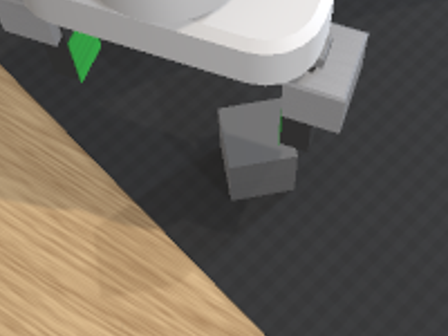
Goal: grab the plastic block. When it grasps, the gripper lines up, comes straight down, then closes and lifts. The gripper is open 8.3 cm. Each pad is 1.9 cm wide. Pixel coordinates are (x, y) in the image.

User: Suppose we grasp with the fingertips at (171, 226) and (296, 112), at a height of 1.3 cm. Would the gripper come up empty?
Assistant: No
